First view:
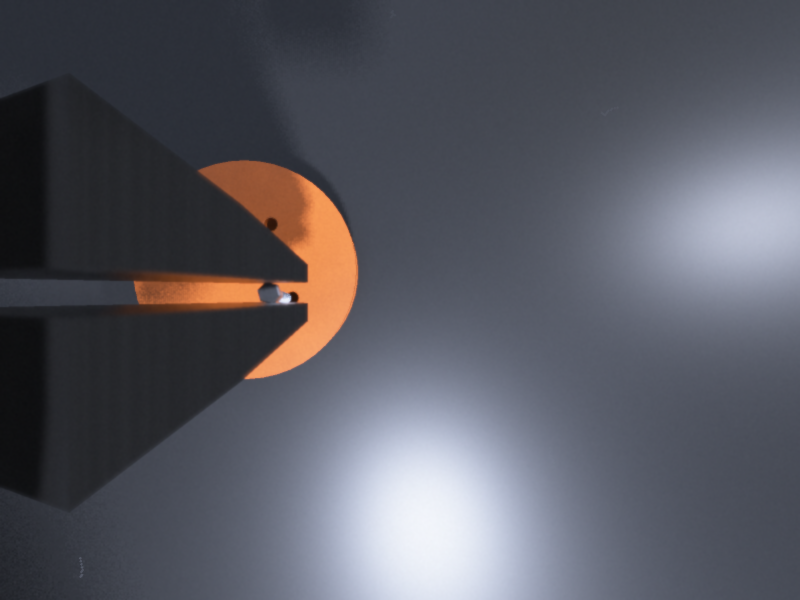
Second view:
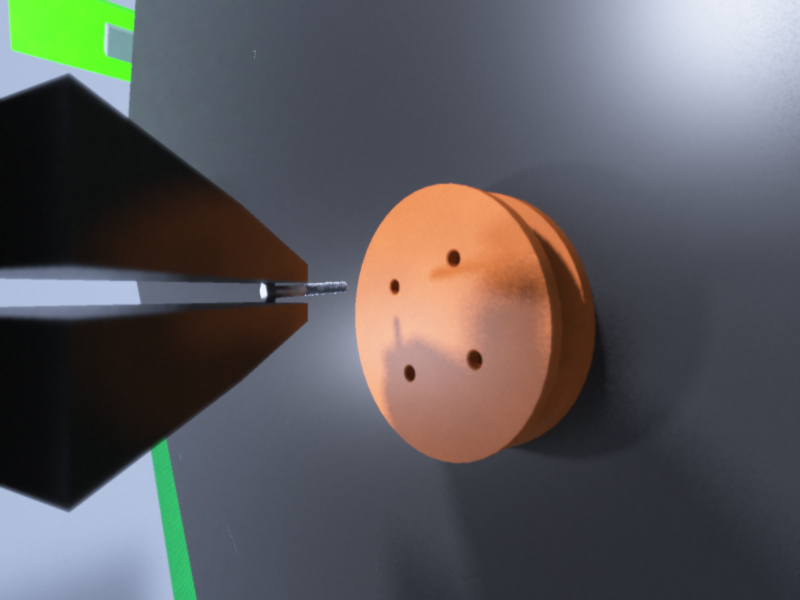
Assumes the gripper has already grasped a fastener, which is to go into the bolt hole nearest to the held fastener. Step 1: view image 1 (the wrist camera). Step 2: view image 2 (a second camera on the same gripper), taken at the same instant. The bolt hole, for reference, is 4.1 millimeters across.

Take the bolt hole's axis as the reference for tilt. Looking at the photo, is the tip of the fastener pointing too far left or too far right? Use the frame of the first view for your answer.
It's pointing too far left.

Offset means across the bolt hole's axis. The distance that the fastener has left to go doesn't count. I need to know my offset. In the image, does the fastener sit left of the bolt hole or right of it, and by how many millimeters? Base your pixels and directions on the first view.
Right of it, 1.4 mm

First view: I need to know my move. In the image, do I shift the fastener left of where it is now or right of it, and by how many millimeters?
Left of it, 1.4 mm

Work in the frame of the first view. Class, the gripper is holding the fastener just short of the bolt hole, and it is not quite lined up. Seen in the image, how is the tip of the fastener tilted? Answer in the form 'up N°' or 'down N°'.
down 4.1°

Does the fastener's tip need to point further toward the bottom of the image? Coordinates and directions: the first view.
No

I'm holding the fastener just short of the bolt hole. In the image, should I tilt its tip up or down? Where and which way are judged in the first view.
Up
